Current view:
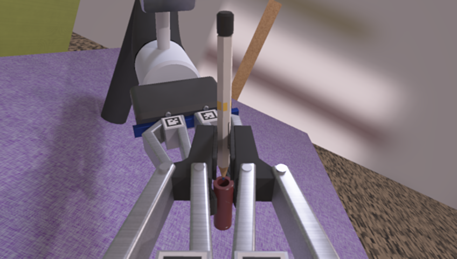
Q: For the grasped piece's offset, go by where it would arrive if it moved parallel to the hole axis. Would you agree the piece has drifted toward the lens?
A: Yes

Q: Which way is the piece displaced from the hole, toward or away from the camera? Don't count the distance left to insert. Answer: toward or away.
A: toward

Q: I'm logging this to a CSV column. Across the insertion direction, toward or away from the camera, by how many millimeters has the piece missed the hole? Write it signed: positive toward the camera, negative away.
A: 5.8
